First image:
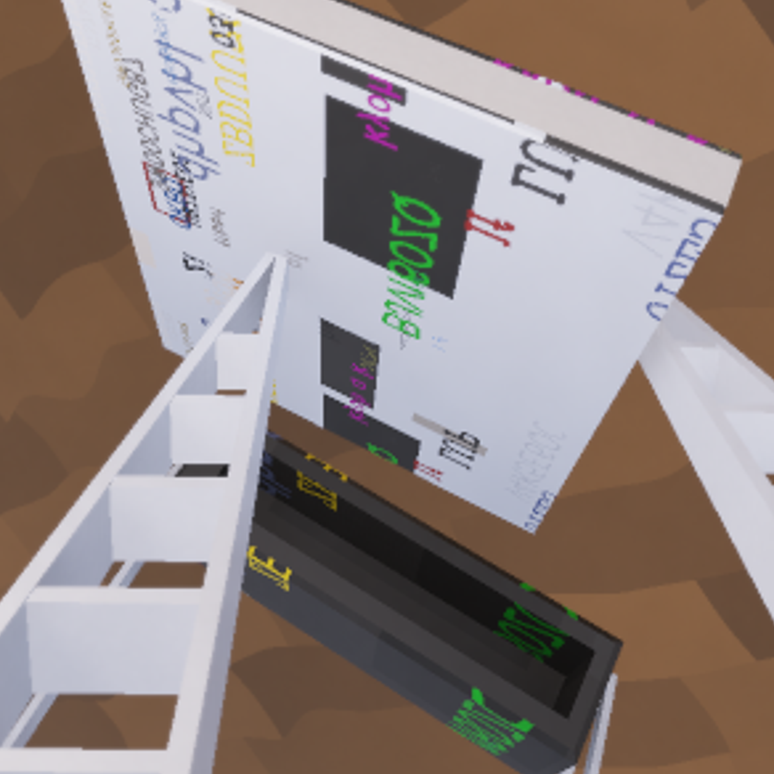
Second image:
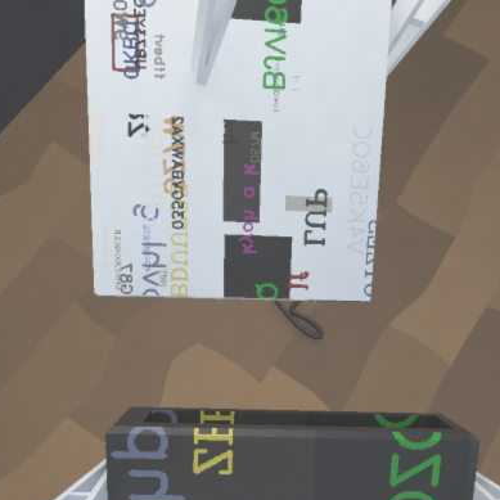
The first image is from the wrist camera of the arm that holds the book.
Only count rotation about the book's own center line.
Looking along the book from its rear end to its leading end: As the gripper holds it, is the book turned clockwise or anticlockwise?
Clockwise
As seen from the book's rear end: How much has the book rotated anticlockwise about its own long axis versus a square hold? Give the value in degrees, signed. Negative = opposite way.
-26
